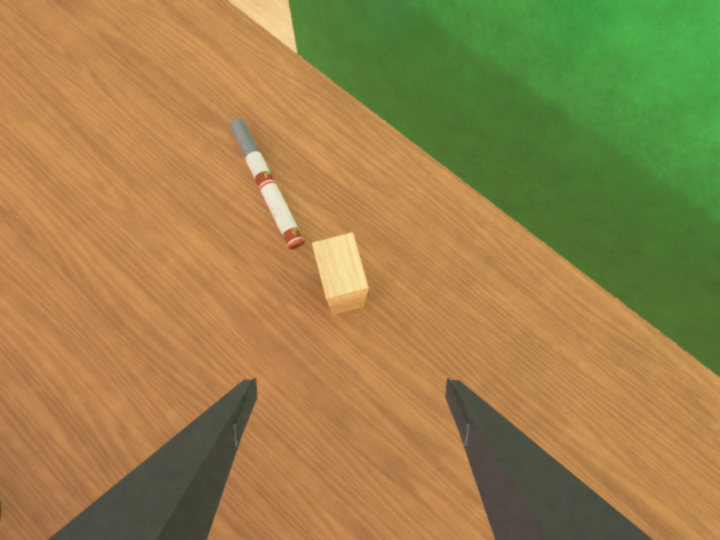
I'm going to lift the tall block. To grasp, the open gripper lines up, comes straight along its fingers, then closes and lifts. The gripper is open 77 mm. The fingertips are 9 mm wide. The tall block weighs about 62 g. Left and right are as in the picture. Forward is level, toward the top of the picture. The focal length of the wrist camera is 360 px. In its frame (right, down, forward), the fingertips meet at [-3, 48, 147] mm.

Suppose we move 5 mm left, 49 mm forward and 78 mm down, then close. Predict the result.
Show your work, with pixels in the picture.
Open fingertips: [284, 298] and [402, 299]
Their height above the table: 91 mm
Way in: clear.
Between the pads: nothing. They close 2 mm short of it.
Answer: The fingers miss it, and close on air.
